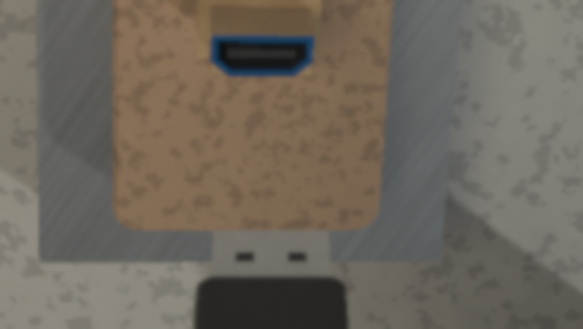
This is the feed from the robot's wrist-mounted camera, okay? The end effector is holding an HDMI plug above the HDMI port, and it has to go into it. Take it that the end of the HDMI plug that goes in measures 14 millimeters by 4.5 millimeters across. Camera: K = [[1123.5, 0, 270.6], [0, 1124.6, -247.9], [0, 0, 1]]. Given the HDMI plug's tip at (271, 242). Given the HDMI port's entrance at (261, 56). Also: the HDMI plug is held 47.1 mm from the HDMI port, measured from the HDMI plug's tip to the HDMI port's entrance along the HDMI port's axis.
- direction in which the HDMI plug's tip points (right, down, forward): [0.00, -0.39, 0.92]
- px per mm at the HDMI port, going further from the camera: 5.5
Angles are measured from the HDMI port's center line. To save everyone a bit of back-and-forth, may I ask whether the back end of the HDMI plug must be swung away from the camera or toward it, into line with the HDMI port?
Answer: Toward
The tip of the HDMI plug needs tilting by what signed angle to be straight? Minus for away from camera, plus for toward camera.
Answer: -9.3°
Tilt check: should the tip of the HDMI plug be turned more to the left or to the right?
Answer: left
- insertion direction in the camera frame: [-0.05, -0.24, 0.97]
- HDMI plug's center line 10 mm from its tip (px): (271, 311)
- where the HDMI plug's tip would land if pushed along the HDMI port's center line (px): (256, 52)
